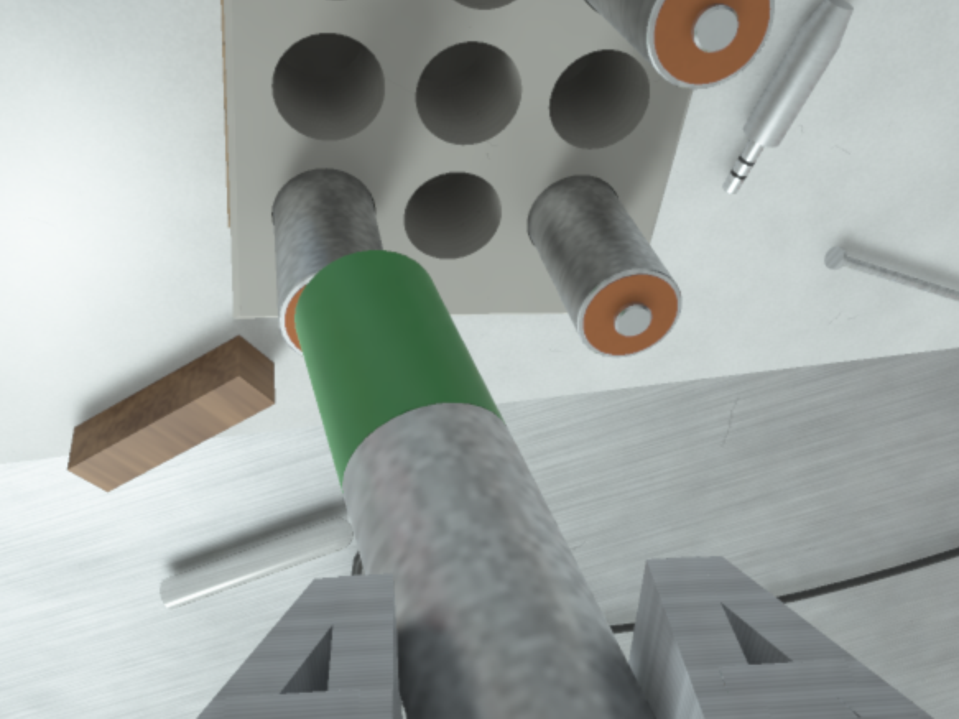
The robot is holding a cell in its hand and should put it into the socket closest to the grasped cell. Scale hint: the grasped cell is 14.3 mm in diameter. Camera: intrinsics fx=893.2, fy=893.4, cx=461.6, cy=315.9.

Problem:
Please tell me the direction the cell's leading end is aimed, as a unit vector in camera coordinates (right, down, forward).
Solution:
[-0.31, -0.59, 0.75]
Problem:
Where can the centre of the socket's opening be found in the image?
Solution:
(329, 88)
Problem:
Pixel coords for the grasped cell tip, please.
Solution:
(366, 309)
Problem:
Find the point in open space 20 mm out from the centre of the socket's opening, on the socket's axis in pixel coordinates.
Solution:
(341, 155)
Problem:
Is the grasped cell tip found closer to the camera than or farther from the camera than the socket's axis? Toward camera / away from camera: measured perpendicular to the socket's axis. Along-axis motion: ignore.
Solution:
farther
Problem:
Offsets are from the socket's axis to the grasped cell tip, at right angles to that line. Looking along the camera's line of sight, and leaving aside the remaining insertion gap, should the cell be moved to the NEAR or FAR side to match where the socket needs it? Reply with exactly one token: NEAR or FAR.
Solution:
NEAR
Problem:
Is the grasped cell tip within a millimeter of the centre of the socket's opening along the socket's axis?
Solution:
no
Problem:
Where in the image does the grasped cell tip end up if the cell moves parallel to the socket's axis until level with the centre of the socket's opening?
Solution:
(334, 134)
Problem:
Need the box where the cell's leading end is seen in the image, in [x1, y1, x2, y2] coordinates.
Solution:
[294, 247, 435, 365]
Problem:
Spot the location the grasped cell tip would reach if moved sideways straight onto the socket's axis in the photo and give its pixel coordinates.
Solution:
(360, 253)
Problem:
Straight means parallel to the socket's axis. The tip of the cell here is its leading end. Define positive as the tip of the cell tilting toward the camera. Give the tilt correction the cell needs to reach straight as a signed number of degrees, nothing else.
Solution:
-2.3
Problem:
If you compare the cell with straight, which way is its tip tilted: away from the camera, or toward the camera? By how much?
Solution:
Toward the camera, 2.3 degrees
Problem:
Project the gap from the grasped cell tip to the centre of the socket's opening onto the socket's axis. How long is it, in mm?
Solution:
41.1 mm
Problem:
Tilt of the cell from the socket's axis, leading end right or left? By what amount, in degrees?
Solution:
7.0° left
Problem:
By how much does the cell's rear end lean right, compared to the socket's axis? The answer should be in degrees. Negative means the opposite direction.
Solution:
7.0
